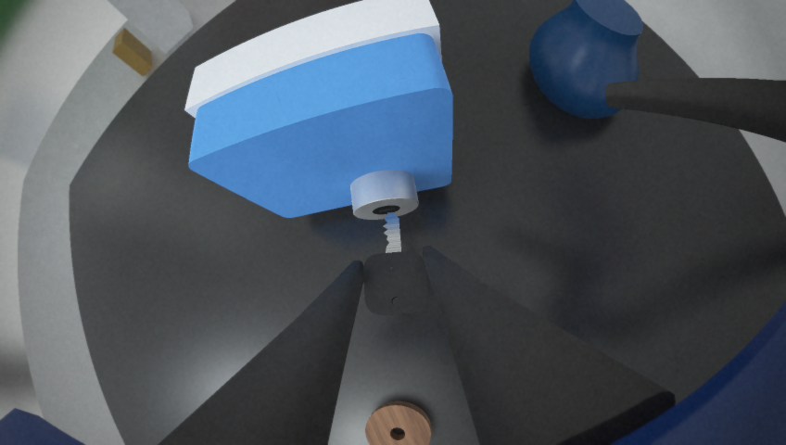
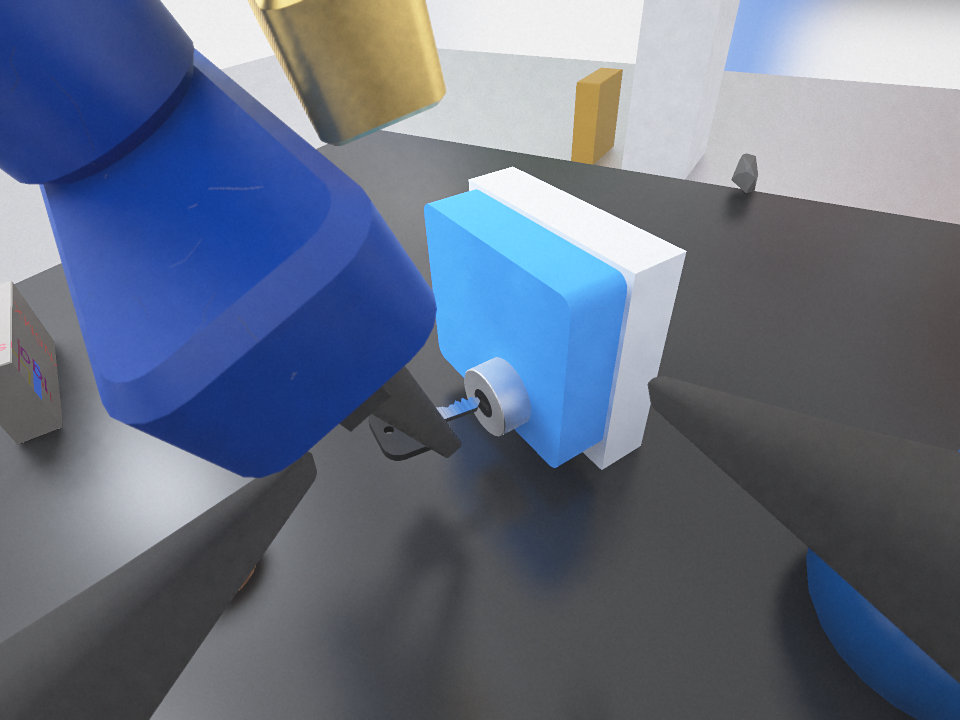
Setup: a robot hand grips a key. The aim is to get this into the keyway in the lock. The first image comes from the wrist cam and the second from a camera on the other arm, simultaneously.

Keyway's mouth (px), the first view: (386, 210)
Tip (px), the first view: (390, 213)
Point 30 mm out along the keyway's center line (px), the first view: (395, 272)
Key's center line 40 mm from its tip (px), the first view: (396, 302)
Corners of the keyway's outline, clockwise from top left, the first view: (377, 210), (394, 207), (395, 209), (378, 212)
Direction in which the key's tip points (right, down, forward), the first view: [-0.07, -0.95, 0.32]
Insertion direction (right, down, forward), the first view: [-0.15, -0.96, 0.25]
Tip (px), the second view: (478, 401)
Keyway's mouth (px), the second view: (483, 403)
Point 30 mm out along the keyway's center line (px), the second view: (422, 433)
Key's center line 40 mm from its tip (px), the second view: (388, 433)
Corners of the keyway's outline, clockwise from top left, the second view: (478, 395), (488, 406), (488, 411), (478, 400)
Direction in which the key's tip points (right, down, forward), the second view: [0.87, -0.28, 0.41]
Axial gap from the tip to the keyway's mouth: 4 mm
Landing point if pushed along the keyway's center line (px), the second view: (486, 397)
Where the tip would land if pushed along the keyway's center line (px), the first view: (389, 206)

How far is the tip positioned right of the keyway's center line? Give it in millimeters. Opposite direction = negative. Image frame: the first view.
2

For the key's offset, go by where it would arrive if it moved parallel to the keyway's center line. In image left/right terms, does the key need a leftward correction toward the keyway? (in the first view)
Yes

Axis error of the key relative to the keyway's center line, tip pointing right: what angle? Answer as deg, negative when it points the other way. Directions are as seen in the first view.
5

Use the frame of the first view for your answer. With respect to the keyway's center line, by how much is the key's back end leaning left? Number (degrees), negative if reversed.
5

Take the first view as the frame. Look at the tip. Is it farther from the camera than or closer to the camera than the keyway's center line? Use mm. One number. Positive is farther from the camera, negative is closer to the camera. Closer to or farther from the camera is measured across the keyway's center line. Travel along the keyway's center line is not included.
-6

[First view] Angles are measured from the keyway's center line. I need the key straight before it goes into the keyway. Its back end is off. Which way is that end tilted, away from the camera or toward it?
Toward the camera.

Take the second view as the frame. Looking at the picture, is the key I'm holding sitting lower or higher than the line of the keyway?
higher

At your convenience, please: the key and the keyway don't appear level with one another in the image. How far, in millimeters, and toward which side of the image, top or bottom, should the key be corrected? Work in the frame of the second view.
Toward the bottom, 2 mm

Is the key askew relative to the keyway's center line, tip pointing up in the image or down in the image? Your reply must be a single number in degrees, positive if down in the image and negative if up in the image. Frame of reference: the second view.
6

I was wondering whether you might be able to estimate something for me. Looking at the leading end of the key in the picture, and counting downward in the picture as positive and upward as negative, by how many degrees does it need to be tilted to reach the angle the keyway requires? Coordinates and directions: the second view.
-6°

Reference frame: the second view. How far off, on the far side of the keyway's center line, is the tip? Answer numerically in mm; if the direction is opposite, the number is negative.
-6
